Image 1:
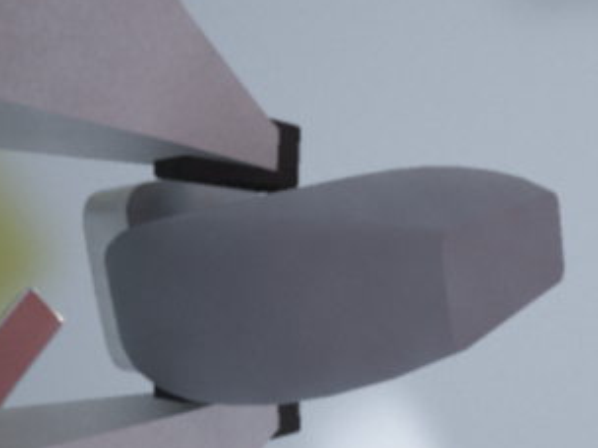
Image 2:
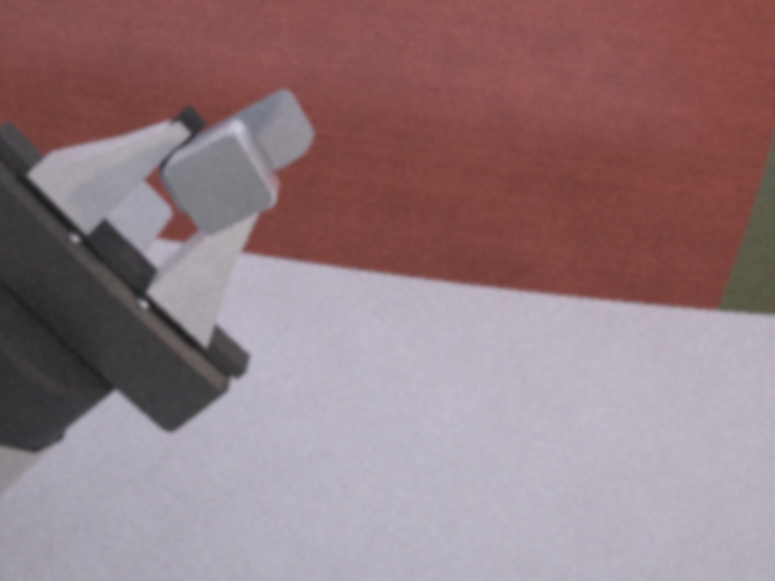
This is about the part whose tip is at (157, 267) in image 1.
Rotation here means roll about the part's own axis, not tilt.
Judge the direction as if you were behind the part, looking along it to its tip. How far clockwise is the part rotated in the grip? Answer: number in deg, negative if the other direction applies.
-14
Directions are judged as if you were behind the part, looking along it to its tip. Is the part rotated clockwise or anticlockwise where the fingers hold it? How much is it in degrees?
anticlockwise, 14°
